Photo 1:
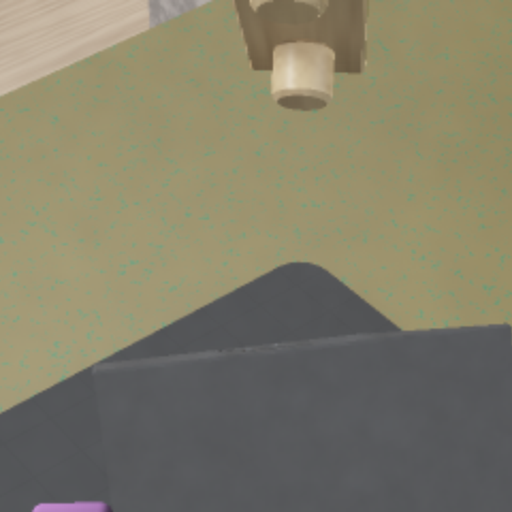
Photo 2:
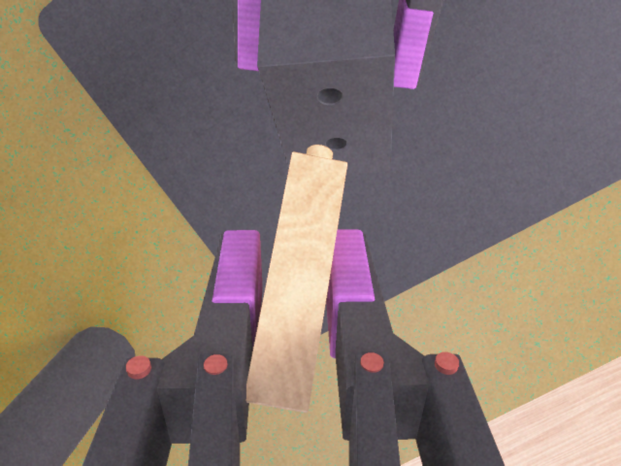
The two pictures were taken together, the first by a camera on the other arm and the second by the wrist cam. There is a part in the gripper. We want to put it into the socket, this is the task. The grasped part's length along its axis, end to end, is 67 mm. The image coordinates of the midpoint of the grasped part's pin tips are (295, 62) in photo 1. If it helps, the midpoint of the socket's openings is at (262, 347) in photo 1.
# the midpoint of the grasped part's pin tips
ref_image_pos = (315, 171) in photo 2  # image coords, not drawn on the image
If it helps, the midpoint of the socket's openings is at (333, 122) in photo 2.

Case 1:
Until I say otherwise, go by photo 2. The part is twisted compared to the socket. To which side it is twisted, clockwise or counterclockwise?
Clockwise
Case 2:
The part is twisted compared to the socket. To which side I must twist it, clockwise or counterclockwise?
Counterclockwise
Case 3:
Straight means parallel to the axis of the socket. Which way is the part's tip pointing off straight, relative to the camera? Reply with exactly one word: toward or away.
toward
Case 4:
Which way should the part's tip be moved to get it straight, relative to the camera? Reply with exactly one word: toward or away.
away
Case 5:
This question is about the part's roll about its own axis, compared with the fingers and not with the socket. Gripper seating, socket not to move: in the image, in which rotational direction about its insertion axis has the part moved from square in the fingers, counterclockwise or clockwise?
Clockwise
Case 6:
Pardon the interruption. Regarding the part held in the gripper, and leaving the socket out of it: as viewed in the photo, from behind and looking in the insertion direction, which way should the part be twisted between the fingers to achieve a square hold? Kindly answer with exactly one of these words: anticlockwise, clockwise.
anticlockwise
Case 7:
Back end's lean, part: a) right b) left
b
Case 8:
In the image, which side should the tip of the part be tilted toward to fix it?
Left
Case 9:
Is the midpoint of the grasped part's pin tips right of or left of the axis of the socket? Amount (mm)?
6.0 mm left
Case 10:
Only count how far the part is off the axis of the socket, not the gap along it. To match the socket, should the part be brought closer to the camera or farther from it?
Farther
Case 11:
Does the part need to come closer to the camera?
No.
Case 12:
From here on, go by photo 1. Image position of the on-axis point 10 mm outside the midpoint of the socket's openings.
(252, 264)
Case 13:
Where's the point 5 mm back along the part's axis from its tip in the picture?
(297, 13)
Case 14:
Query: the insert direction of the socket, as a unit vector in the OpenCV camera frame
[0.11, 0.98, 0.16]
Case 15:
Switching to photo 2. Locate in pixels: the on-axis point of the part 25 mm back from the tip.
(300, 250)
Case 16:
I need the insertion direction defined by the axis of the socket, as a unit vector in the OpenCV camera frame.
[0.00, -0.92, 0.40]
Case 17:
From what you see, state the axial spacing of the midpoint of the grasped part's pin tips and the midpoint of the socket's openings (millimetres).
28.9
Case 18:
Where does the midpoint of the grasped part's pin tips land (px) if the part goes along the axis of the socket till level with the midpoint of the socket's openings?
(315, 92)
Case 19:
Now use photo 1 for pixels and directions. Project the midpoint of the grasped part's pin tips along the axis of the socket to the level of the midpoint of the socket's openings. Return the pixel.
(326, 342)
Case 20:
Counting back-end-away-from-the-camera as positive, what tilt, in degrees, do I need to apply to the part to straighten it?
-6 degrees
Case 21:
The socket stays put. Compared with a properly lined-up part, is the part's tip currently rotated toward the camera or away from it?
The tip is rotated 6° toward the camera.
